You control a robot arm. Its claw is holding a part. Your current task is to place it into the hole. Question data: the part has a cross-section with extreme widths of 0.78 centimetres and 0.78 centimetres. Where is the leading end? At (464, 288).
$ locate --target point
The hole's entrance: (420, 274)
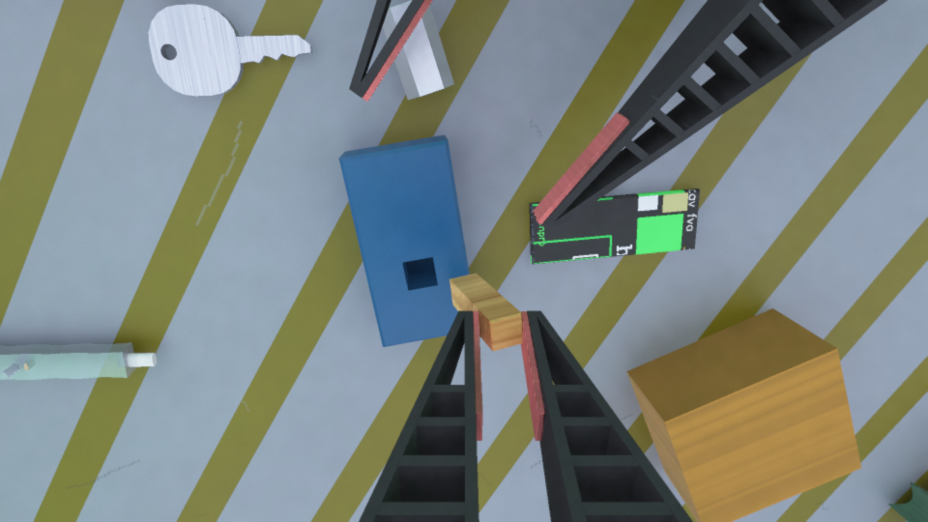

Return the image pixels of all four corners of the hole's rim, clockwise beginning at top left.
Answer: (402, 262), (432, 257), (438, 285), (408, 290)
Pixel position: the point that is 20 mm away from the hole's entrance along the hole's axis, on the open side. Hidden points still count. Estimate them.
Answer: (421, 301)
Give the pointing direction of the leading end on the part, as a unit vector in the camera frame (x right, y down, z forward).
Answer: [-0.32, -0.28, 0.91]
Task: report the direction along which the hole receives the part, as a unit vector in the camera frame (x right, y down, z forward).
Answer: [-0.10, -0.32, 0.94]
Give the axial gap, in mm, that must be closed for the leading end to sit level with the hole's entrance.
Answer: 6.2 mm
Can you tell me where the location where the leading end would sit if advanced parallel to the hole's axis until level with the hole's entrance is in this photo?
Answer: (461, 280)
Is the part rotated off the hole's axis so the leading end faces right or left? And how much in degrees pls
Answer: Left, 13°
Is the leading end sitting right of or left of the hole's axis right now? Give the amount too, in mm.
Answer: Right, 11.6 mm
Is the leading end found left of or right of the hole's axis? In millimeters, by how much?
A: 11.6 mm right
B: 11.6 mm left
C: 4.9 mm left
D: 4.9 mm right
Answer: A
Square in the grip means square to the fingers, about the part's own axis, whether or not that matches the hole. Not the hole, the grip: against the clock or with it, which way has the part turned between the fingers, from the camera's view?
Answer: against
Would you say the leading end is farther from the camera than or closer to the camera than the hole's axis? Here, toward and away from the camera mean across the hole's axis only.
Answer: Farther
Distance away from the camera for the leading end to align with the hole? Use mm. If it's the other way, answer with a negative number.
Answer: -4.1
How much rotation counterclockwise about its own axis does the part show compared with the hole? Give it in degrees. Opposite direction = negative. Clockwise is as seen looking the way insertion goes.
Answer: -2
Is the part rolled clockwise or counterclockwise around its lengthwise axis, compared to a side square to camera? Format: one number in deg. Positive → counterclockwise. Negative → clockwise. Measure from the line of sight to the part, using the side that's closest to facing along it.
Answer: -35
